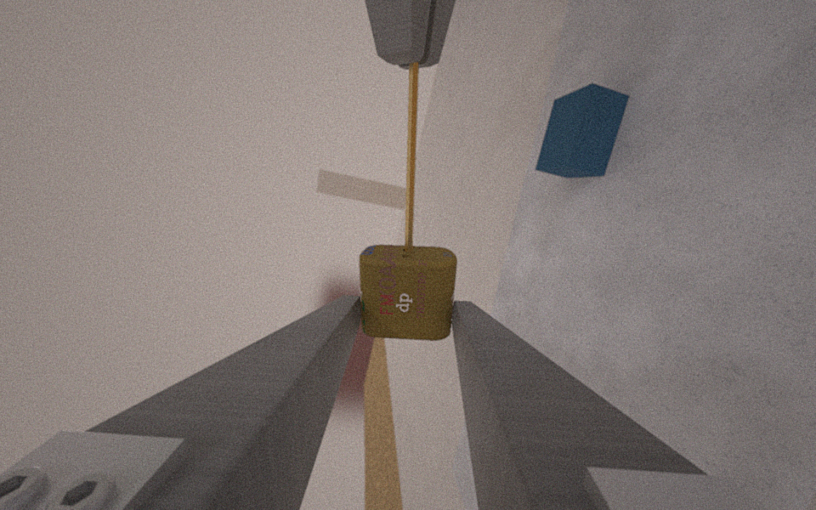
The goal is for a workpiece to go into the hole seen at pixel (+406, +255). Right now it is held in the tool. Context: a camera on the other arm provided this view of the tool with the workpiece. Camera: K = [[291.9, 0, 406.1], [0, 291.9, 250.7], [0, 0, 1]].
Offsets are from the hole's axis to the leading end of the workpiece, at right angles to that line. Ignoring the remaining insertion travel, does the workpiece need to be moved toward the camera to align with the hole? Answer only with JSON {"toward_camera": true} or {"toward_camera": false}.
{"toward_camera": true}
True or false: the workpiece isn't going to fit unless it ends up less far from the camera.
True
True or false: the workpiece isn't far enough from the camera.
False
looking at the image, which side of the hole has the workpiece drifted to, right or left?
right
